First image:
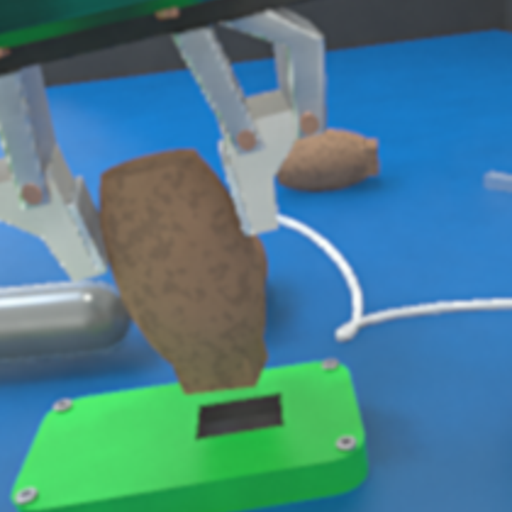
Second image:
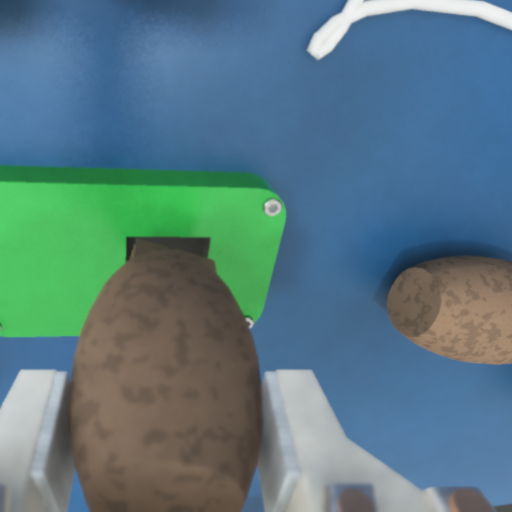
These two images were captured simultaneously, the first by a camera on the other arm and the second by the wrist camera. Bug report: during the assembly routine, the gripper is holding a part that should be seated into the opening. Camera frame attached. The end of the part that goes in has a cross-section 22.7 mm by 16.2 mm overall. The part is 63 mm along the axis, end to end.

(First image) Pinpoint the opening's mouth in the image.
(240,415)
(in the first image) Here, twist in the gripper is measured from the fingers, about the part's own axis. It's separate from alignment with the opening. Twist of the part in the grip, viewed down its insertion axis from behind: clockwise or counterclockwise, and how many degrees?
Clockwise 18°
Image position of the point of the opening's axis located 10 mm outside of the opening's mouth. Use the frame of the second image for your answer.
(170,282)
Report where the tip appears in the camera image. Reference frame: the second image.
(166,270)
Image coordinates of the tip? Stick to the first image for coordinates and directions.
(228,377)
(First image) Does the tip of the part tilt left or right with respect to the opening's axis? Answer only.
right
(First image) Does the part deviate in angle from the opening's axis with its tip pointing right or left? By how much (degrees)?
6 degrees right
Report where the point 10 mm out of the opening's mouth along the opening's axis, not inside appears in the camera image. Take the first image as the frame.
(233,387)
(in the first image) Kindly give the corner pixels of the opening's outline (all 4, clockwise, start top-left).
(198,405), (281,392), (283,425), (195,440)
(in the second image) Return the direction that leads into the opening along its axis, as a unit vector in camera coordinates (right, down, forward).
[-0.10, -0.53, 0.84]
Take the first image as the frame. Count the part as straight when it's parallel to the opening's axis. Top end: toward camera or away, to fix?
toward
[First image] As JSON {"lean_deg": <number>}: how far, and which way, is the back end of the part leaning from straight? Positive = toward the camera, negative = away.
{"lean_deg": -2}
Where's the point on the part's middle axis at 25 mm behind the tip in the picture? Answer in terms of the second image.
(166,331)
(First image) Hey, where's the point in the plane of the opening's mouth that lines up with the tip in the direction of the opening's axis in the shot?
(235,407)
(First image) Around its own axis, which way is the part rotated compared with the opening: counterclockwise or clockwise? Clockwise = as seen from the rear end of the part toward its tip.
clockwise
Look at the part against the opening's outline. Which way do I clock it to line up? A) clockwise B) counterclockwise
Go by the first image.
B
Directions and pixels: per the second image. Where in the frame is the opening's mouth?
(166,263)
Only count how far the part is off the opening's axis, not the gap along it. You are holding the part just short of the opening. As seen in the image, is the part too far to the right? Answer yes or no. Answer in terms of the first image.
No
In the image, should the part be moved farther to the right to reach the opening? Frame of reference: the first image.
Yes
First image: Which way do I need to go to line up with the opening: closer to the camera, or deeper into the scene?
Closer to the camera.
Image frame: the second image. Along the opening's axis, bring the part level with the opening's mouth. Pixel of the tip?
(163,250)
